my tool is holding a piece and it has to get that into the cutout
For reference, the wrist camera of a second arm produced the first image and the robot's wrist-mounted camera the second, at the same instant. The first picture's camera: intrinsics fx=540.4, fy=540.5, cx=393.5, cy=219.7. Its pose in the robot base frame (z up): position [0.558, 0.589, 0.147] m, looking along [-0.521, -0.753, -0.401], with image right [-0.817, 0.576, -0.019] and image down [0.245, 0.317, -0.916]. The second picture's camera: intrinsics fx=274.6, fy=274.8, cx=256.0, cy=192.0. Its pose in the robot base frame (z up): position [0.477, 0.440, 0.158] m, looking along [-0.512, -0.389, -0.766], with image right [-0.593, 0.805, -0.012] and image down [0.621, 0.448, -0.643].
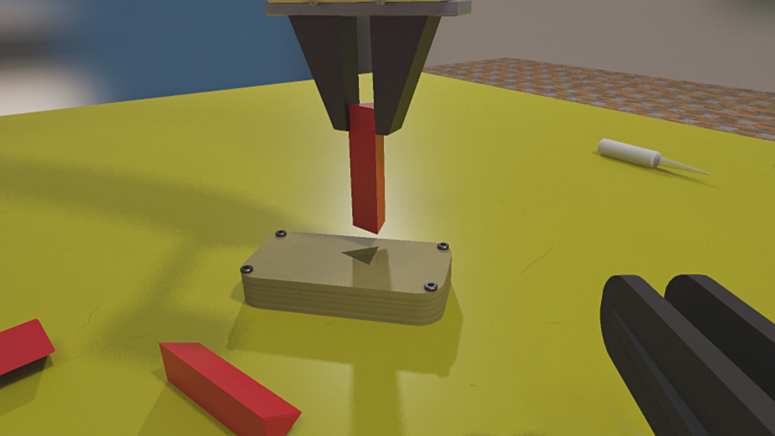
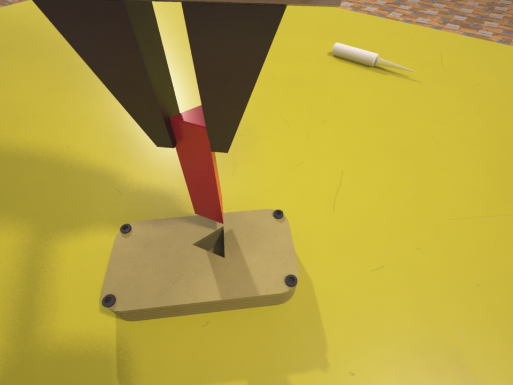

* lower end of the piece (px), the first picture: [372, 227]
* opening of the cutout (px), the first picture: [362, 254]
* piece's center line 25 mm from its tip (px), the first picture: [370, 184]
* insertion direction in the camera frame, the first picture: [0.02, 0.92, 0.40]
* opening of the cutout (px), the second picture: [213, 242]
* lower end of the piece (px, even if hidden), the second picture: [213, 212]
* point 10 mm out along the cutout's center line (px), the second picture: [211, 233]
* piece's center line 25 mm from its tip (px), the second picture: [207, 184]
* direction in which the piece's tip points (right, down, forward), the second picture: [0.00, 0.65, 0.76]
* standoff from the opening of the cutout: 9 mm
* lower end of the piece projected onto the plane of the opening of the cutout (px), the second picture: [215, 220]
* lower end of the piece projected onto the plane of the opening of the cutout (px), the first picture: [372, 242]
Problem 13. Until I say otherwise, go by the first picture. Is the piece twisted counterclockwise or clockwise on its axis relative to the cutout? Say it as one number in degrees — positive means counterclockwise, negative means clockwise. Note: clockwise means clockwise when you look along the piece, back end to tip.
1
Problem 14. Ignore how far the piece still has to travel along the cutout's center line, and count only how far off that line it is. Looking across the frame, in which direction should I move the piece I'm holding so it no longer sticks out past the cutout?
To the left.
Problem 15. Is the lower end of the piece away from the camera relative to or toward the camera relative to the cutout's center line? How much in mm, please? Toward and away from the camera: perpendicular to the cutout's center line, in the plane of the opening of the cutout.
14 mm away
